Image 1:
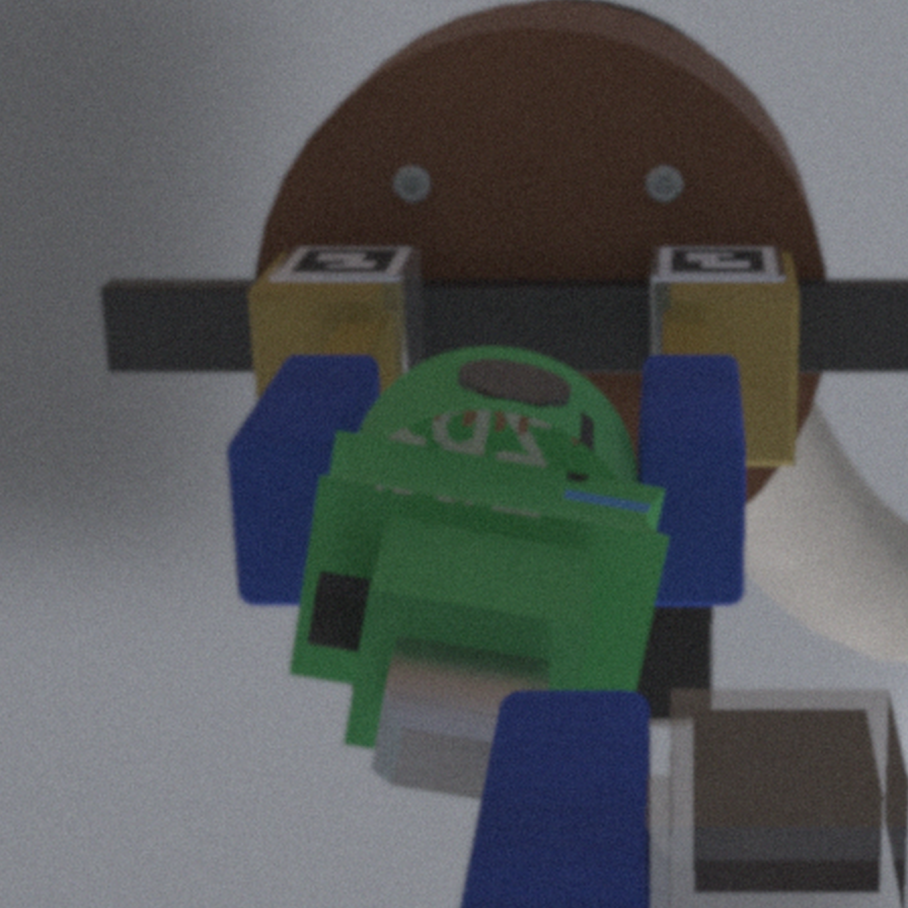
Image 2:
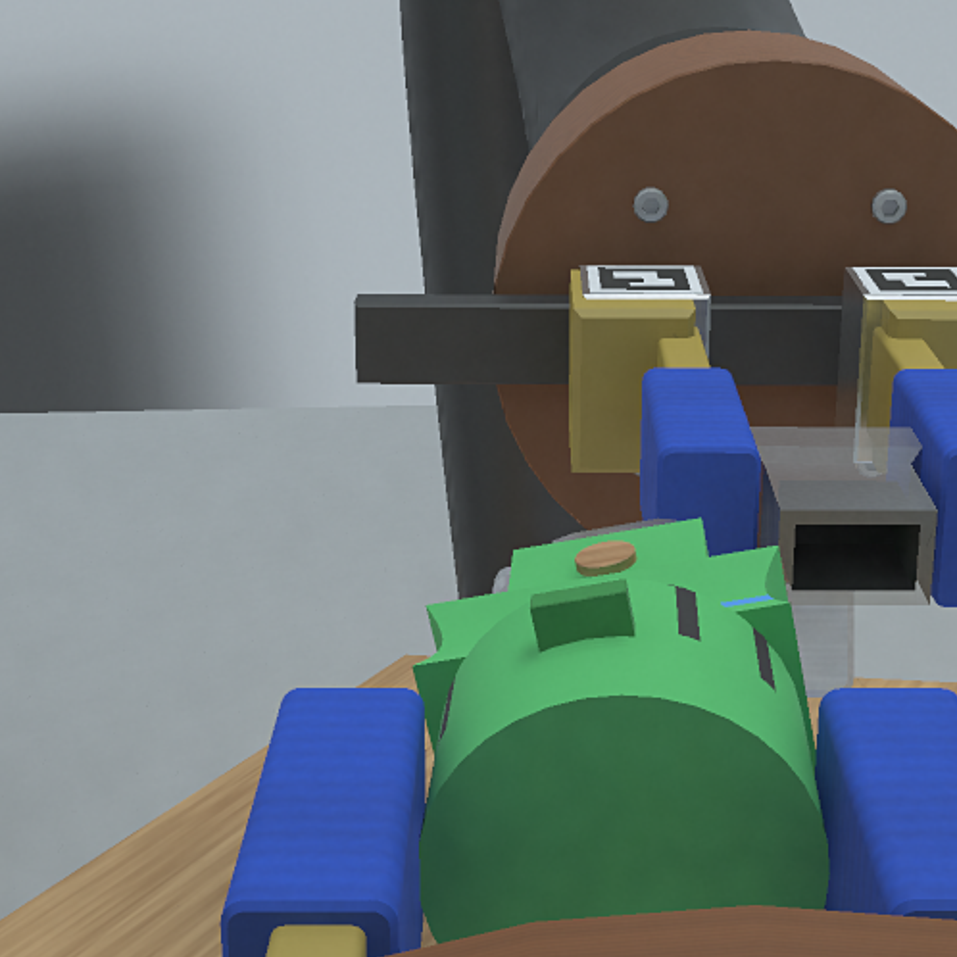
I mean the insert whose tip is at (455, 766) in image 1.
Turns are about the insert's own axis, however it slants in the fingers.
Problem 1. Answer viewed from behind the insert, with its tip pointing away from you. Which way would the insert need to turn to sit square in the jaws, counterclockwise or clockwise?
clockwise
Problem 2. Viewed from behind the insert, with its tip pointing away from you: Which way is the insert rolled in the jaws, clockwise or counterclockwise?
counterclockwise
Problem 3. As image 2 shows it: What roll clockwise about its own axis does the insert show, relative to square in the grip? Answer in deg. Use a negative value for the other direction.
-12
